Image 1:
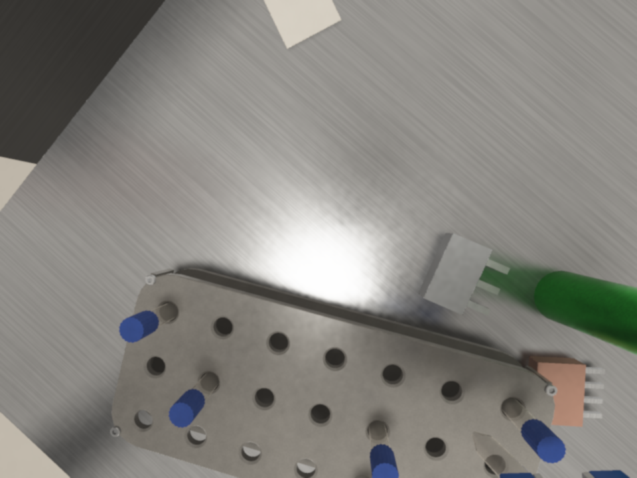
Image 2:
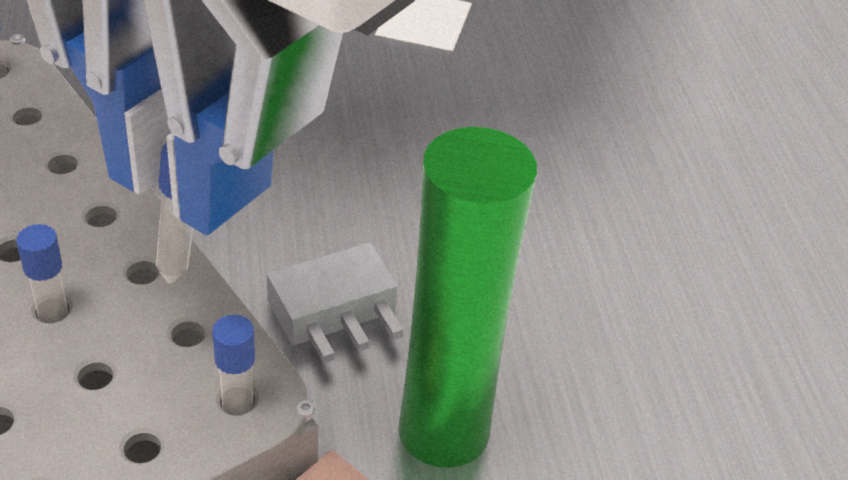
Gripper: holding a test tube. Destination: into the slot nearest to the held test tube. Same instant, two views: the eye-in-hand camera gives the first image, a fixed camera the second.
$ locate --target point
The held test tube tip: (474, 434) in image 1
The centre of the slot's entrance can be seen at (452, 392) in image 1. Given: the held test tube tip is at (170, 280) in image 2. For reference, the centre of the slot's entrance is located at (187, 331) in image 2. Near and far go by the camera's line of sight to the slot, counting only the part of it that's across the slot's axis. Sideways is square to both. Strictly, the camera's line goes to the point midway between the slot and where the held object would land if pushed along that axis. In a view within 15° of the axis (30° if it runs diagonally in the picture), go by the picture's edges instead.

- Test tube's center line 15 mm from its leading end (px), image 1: (498, 459)
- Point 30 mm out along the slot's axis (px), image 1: (477, 429)
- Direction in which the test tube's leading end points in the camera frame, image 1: [-0.12, -0.02, 0.99]
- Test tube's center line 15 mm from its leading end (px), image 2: (174, 247)
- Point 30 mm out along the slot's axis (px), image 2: (180, 260)
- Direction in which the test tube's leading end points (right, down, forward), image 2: [-0.22, 0.61, 0.76]
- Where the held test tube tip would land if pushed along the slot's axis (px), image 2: (177, 341)
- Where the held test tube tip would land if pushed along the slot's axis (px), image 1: (453, 401)

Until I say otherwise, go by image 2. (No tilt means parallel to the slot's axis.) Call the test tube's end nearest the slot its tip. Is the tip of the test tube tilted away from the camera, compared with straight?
Yes

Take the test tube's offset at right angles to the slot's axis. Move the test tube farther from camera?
Yes

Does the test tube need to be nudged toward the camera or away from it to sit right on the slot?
Away from it

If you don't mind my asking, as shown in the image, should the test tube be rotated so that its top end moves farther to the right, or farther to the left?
Its top end should move 7° farther to the left.

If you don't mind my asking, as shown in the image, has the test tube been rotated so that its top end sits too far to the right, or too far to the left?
Its top end sits 7° too far to the right.

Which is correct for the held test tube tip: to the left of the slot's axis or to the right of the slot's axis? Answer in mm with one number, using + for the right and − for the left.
-3.3

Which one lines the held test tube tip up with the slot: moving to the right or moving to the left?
Right
